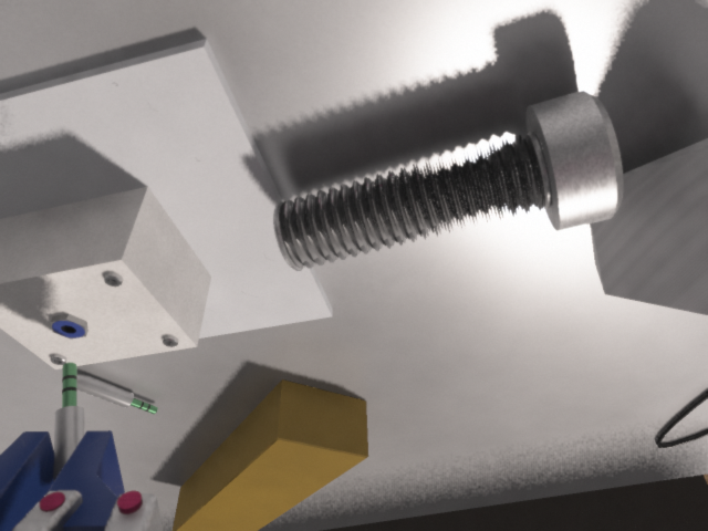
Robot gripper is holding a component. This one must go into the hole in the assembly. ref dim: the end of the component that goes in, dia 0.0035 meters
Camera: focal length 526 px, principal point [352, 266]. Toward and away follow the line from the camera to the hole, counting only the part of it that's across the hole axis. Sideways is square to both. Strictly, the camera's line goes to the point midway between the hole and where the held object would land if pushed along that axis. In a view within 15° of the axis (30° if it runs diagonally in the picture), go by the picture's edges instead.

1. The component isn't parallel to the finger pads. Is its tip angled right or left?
Left
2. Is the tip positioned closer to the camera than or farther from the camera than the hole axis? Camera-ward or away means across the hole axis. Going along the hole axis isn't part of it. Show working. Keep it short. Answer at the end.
Tip at [69, 364], hole at [68, 329]
Gap along the axis ≈ 6.6 mm
Pushed straight in, it lands at [77, 344]
Its miss has a component of 11.9 px farther from the camera
Scale that way ≈ 1.86 px/mm
Offset = 11.9 / 1.86 = 6.4 mm
So: Farther
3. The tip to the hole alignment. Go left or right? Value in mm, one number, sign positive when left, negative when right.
3.4
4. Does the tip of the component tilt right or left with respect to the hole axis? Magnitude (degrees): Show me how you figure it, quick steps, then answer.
Tip at [69, 364]
20 mm back along its center line: [69, 433]
If it were straight, that would be at [43, 433]
The difference has a component of 25.4 px right
At about 4.32 px/mm, that's 25.4 / 4.32 = 5.9 mm
Its back end leans asin(5.9 / 20) = 17° that way, so its tip points left
So: Left, 17°
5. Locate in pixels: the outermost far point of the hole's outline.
[67, 332]
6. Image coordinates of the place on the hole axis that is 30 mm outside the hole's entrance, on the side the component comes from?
[26, 434]
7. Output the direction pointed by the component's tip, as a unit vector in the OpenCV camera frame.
[-0.29, -0.79, 0.53]
